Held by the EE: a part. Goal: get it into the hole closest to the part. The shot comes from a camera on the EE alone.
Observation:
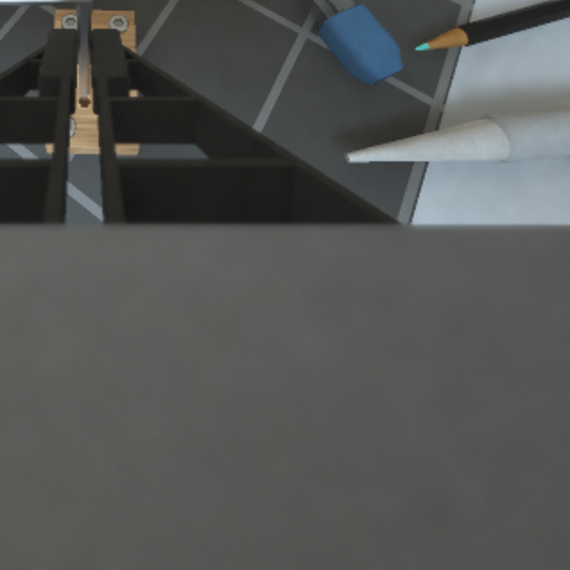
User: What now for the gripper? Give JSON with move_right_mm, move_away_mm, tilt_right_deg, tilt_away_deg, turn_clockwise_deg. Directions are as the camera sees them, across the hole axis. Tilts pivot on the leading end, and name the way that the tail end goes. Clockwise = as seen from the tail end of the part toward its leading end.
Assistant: {"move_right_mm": 0.0, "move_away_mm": -0.1, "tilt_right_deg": -1, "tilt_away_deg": 1, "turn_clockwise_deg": 2}
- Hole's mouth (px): [84, 101]
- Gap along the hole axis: 8.1 mm
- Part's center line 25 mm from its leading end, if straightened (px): [82, 60]
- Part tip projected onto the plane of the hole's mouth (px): [84, 100]
